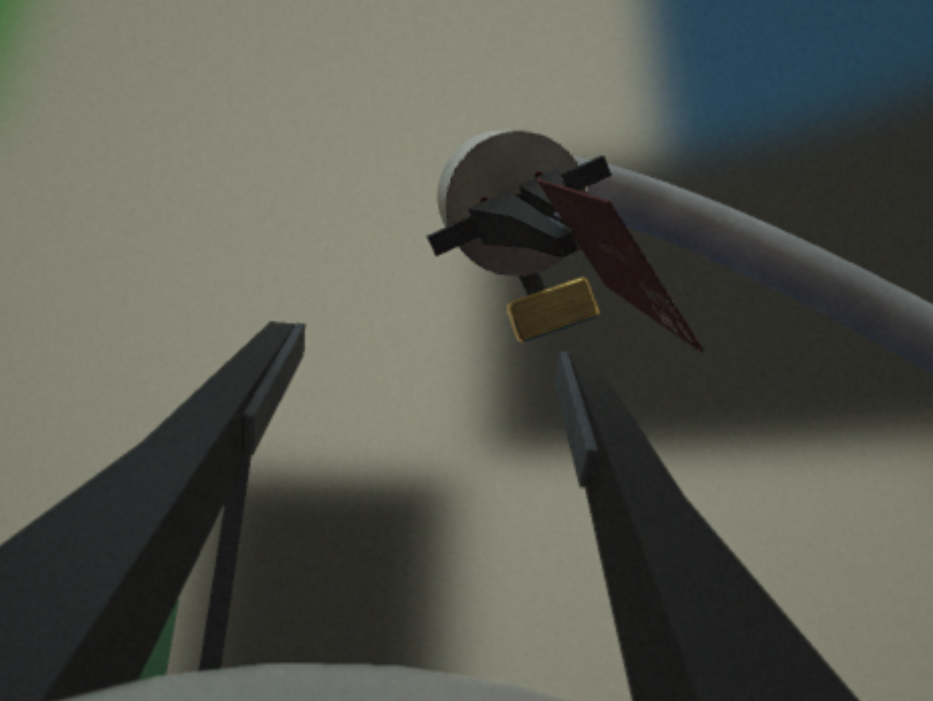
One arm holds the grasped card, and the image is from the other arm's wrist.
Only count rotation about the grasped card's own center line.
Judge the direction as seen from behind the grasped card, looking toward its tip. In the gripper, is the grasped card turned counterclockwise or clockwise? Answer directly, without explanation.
Clockwise
